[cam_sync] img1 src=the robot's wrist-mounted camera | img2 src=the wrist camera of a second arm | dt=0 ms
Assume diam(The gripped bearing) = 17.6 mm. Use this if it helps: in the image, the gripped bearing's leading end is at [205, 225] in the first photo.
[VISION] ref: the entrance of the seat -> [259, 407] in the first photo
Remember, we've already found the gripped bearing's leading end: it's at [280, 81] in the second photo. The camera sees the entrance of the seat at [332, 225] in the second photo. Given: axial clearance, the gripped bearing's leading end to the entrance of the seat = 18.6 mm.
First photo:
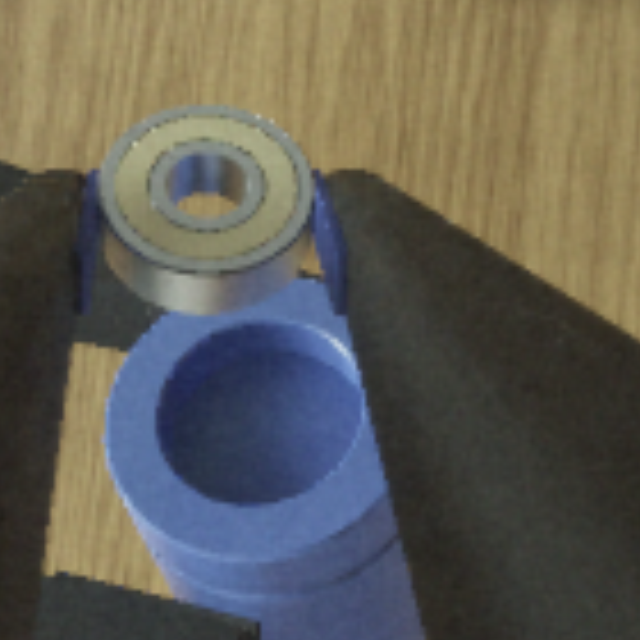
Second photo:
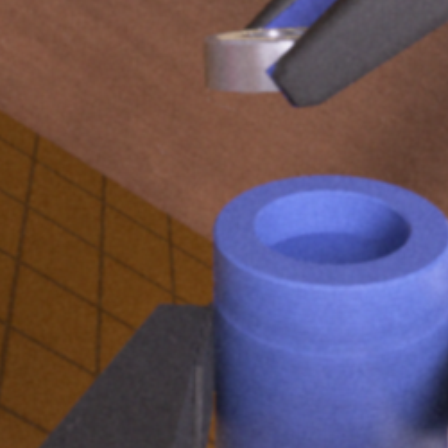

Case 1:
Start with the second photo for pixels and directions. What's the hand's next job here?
Tilt the gripped bearing's back end 3 deg right and 13 deg toward the camera, pivoting on its leading end. Move the gripped bearing 6.1 mm right and 2.5 mm away from the camera. Then guide it straight in.
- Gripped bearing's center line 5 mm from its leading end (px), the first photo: [206, 188]
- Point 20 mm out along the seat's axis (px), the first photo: [211, 279]
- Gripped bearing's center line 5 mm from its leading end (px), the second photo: [278, 37]
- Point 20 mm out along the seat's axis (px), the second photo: [332, 63]
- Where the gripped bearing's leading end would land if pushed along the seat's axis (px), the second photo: [281, 234]
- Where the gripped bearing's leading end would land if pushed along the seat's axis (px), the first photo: [248, 346]
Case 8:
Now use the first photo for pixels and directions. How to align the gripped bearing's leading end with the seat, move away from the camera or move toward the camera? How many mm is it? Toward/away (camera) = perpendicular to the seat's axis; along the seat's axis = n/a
6.5 mm toward
